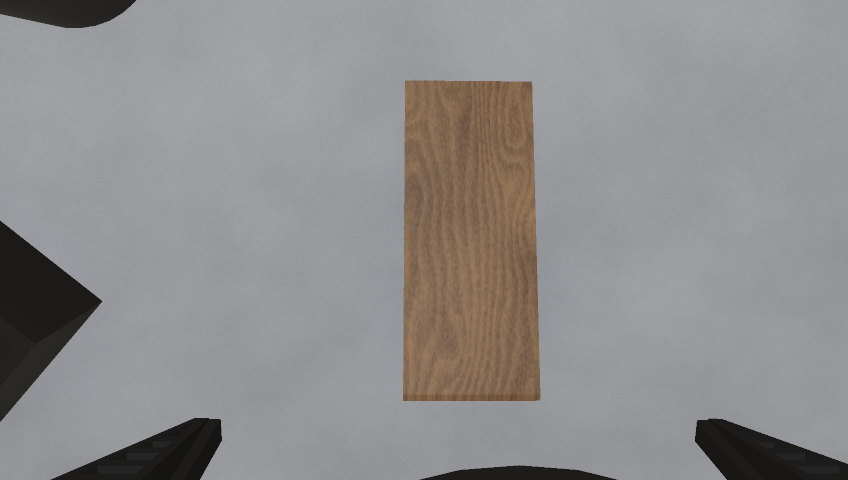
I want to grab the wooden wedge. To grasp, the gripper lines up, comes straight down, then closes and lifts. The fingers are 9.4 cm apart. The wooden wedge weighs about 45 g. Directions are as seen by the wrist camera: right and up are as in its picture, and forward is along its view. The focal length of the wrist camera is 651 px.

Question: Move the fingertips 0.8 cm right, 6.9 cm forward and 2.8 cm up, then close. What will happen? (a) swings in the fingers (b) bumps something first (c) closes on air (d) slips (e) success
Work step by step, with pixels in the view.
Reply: Open fingertips: (318, 271) and (627, 273)
Their height above the table: 2.0 cm
Way in: clear.
The fingers overlap it by 0.6 cm from their tips.
Width at the pads: 3.9 cm
Once gripped, the pads press on it head-on.
Weight: about 45 g
Center of mass: (467, 270), 0.1 cm horizontally from the middle of where it's gripped
The pads can hold that.
Answer: e
